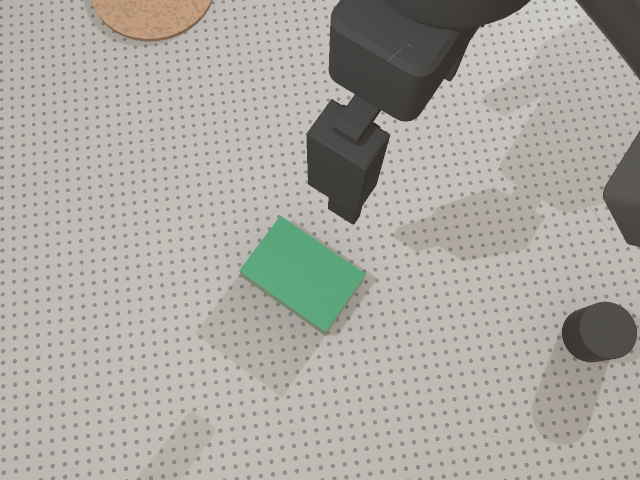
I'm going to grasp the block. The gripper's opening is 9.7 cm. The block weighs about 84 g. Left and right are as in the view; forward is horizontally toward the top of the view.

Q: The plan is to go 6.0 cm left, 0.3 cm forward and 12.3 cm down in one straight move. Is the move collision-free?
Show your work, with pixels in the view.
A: Path of the gripper's tip: (393, 139) to (296, 201)
Height above the table: 12.1 cm to -0.2 cm
After 10.6 cm, a finger hits the block at (279, 257).
Answer: No
